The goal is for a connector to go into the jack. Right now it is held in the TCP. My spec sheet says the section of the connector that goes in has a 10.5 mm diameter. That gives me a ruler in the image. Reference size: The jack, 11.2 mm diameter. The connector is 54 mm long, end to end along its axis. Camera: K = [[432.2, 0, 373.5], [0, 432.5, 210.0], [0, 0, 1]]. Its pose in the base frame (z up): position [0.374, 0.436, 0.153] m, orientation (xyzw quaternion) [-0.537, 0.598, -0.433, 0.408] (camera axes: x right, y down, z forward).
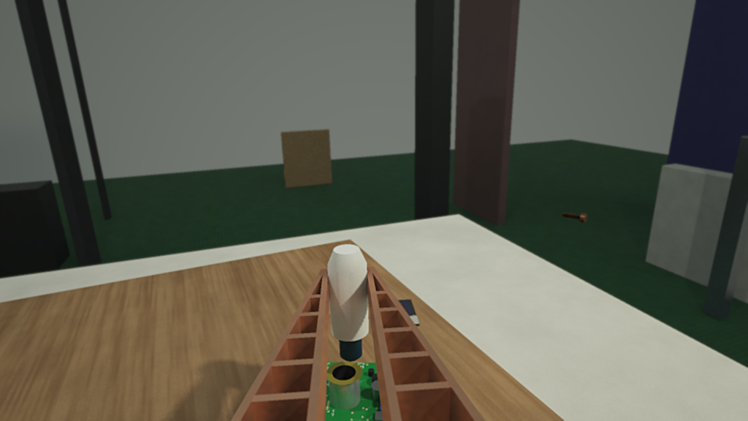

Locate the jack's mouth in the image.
x=344, y=372

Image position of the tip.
x=351, y=356

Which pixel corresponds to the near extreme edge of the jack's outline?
x=344, y=380

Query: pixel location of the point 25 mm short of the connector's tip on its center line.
x=349, y=309

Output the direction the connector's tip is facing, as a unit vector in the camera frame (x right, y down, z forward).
[0.02, 0.96, 0.29]

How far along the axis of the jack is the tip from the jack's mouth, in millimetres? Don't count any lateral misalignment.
7.9 mm

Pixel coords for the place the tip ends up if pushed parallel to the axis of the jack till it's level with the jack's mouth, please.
x=351, y=371

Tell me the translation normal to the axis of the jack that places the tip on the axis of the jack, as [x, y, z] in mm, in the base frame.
[-0.7, 3.7, 0.0]

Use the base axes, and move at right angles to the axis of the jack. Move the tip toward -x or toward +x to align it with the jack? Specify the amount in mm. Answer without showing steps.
-x, 0.7 mm

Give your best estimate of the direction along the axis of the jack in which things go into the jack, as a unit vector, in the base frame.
[0.00, 0.00, -1.00]

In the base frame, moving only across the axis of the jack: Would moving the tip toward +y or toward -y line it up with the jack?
+y

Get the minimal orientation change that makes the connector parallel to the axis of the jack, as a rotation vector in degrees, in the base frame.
[0, 0, 0]

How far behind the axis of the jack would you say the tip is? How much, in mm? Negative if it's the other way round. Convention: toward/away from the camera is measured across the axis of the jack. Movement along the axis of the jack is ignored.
0.7
